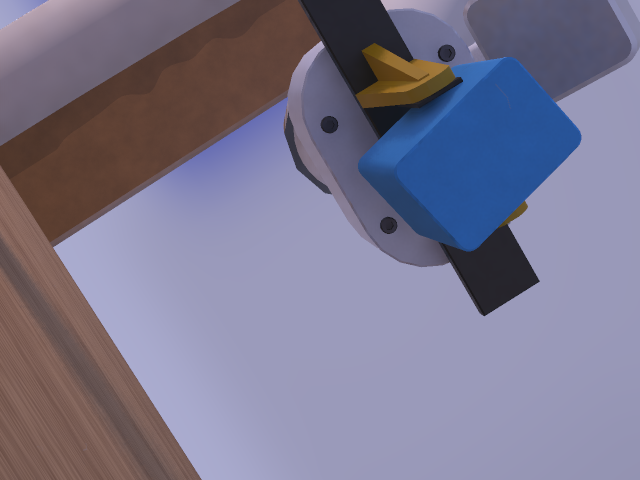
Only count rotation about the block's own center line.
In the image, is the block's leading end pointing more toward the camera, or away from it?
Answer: toward
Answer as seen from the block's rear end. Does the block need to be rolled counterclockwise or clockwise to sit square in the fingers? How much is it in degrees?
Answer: counterclockwise, 13°
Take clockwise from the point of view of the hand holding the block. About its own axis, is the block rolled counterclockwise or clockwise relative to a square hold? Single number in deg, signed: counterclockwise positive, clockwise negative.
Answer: -13
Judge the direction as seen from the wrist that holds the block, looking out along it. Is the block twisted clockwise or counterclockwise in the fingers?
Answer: clockwise
